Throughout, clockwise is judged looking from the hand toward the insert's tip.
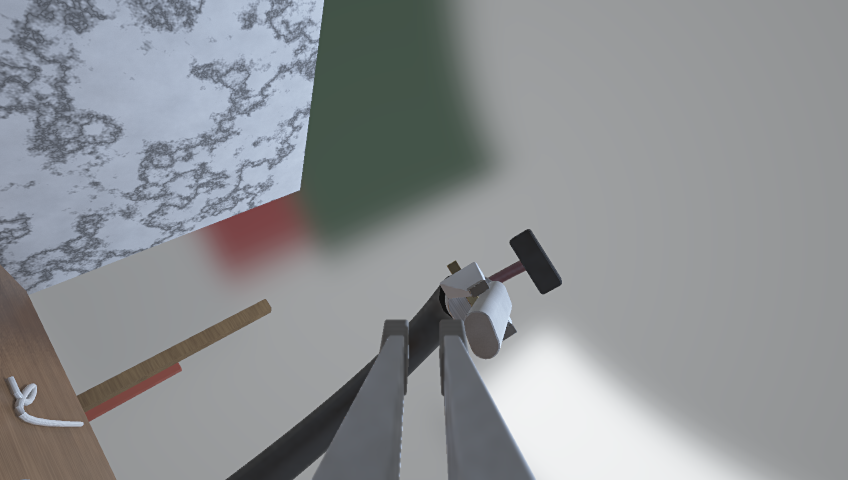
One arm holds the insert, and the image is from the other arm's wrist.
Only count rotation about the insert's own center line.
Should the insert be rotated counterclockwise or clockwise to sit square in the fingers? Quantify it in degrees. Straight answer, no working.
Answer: 11 degrees clockwise
